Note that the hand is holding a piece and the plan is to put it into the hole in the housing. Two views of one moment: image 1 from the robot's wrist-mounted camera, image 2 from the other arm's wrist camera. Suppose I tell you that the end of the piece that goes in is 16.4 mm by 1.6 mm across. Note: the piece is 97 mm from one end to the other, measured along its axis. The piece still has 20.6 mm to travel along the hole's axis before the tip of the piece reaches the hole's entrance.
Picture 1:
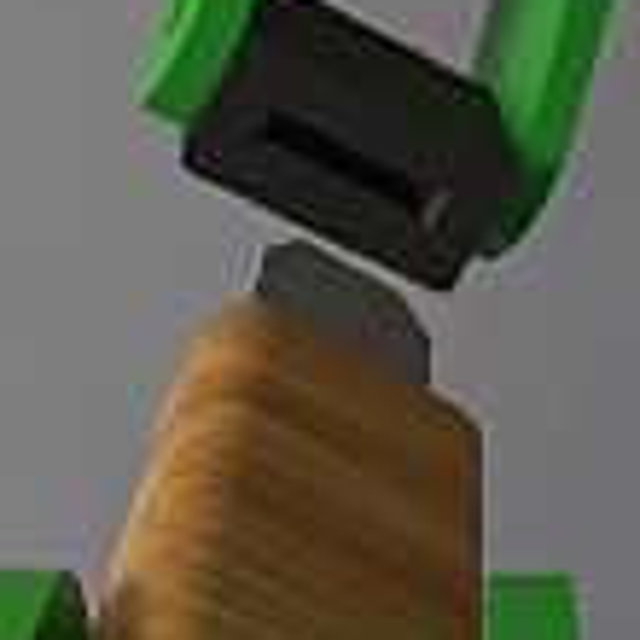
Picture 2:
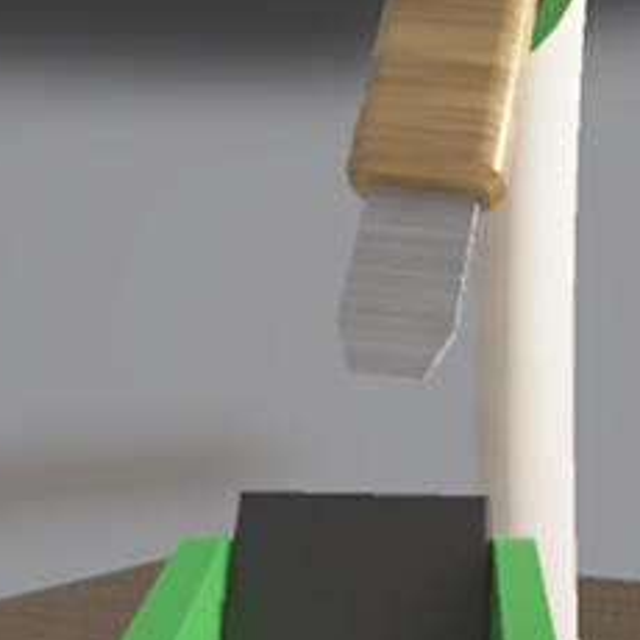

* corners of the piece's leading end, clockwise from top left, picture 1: (302, 238), (401, 293), (396, 300), (298, 245)
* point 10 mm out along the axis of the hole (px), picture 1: (357, 208)
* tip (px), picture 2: (385, 378)

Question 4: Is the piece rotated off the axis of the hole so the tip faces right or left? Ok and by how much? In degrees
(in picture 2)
left, 7°

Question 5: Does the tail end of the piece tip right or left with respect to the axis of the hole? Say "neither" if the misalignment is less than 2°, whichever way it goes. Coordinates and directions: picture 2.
right
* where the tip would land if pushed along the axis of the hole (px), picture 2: (374, 522)
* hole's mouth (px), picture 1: (351, 169)

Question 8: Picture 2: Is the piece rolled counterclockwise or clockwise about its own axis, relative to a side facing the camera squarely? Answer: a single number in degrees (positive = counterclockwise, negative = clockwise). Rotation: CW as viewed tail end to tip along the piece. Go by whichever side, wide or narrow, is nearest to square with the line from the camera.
-11

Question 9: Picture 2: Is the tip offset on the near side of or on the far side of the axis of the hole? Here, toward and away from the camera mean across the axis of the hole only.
far side

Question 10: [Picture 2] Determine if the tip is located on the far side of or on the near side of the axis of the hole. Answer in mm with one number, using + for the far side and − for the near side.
+1.9

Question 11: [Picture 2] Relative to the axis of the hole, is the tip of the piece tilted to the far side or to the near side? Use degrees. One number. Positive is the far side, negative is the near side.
+1
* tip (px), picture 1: (349, 269)

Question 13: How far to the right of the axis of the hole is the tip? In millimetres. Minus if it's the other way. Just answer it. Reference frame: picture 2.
+0.5

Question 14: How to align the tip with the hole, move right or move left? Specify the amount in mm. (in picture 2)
left, 0.5 mm
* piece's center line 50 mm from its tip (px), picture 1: (312, 519)
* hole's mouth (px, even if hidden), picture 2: (371, 516)
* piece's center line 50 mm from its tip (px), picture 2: (442, 97)
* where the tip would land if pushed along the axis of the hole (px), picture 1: (339, 184)
